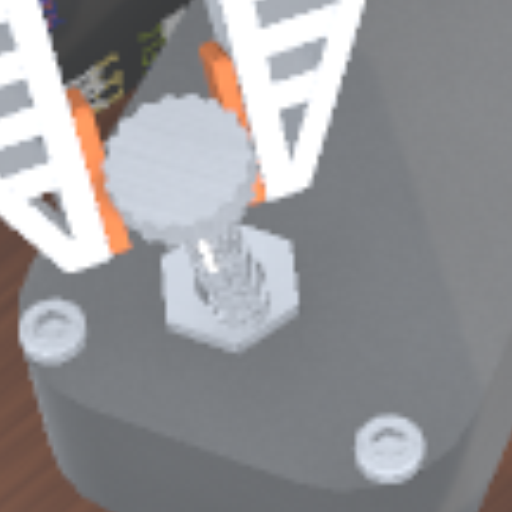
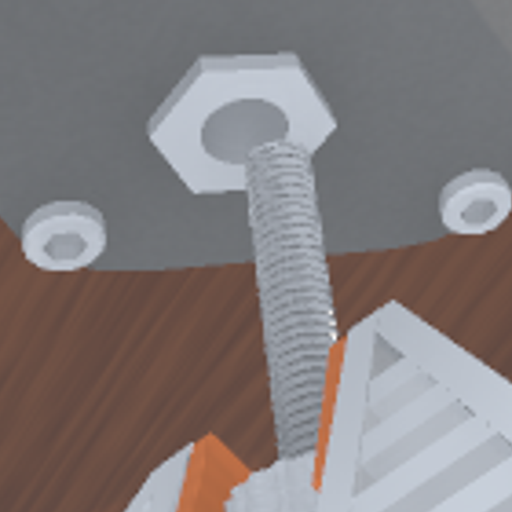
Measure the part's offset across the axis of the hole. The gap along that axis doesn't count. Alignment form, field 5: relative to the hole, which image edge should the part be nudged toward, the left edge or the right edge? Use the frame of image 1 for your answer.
Left edge
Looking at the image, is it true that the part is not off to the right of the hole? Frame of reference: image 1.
No
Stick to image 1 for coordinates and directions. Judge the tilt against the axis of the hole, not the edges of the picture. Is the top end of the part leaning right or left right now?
Left
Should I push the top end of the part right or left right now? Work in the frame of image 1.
Right
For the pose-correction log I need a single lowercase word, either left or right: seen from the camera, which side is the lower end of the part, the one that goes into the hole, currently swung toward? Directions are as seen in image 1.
right
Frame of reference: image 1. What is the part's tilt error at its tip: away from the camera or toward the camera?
The tip is off by 7° away from the camera.
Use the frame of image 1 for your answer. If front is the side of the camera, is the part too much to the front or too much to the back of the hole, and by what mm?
Too much to the front, 3.3 mm.
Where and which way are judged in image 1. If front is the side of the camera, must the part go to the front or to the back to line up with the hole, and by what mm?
To the back, 3.3 mm.
